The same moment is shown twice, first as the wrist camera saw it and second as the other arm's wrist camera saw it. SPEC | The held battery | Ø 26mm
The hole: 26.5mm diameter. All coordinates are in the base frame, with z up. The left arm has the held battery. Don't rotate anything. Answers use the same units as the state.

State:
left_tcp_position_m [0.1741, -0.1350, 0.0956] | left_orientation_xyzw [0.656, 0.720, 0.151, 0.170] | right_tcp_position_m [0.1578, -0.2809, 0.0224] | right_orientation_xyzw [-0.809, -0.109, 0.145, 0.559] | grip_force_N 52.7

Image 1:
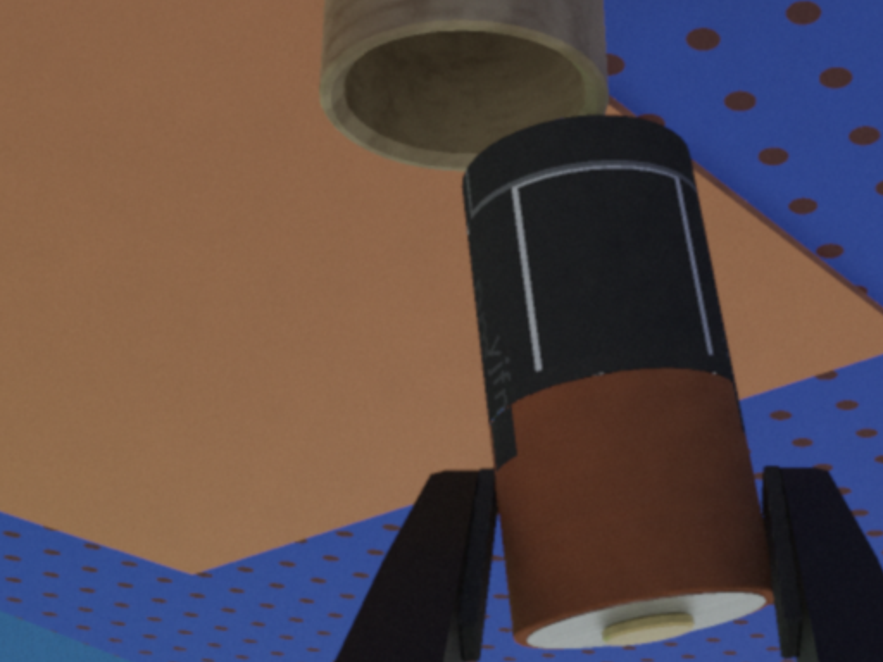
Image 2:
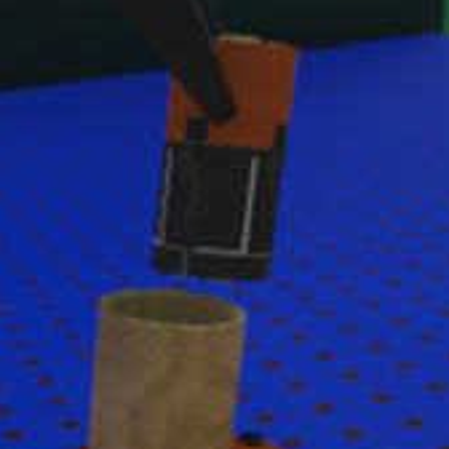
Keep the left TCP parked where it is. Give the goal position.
[0.1741, -0.1350, 0.0956]
